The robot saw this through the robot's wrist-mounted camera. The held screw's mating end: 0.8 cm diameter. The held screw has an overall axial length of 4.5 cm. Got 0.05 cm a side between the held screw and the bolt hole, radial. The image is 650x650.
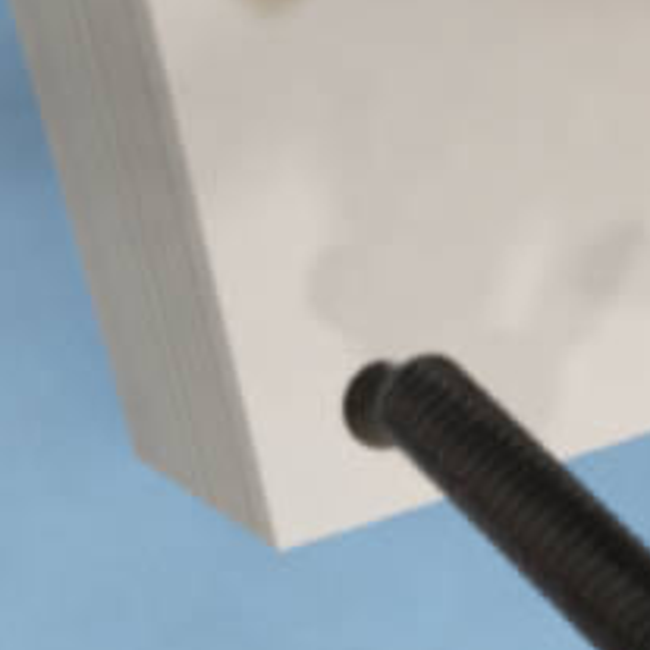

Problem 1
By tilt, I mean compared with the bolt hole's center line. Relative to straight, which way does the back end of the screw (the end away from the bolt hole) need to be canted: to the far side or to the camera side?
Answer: Camera side
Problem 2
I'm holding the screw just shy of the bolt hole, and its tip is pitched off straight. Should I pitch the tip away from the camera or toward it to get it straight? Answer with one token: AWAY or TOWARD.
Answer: AWAY
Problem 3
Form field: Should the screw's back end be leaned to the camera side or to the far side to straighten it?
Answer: The back end should be leaned 17° to the camera side.
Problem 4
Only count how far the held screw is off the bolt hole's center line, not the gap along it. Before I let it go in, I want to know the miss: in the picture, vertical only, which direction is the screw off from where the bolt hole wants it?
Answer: Up
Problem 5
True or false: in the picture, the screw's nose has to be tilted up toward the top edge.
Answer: False
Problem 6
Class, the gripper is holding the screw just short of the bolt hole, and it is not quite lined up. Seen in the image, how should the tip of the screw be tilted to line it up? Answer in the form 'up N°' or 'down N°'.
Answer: down 17°
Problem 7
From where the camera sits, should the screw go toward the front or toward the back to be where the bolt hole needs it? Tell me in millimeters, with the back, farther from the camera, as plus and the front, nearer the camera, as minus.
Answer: +15 mm
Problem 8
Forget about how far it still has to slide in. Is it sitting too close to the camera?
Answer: Yes
